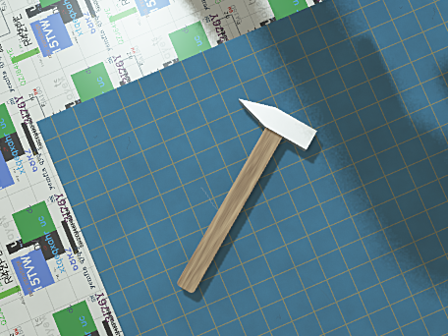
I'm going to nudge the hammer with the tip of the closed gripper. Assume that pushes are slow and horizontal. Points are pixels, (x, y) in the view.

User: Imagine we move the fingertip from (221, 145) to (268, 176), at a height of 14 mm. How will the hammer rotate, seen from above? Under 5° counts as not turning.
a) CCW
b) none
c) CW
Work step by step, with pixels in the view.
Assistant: In the view, it goes mostly right.
The center of mass is at (275, 135).
The push's line passes below the center of mass.
Pushing right, below the center of mass, turns it counterclockwise.
Answer: a
